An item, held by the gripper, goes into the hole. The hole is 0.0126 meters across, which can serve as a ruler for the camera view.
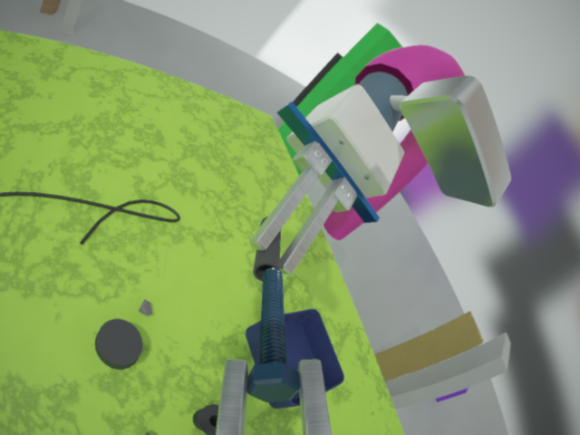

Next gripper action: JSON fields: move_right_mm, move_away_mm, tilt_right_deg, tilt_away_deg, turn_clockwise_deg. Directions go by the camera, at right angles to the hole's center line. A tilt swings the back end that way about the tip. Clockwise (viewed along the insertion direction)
{"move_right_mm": -4.1, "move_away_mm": 0.1, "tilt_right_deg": -2, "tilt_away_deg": 5, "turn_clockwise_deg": 0}

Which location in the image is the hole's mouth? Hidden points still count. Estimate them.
(266, 272)

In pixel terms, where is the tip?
(272, 275)

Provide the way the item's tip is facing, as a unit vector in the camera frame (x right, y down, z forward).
[-0.05, -0.43, 0.90]

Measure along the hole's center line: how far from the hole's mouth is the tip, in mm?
2.0 mm

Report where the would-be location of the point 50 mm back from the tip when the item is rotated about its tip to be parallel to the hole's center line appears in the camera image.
(268, 346)

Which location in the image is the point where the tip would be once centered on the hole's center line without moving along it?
(265, 274)

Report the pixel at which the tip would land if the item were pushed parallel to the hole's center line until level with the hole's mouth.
(272, 273)
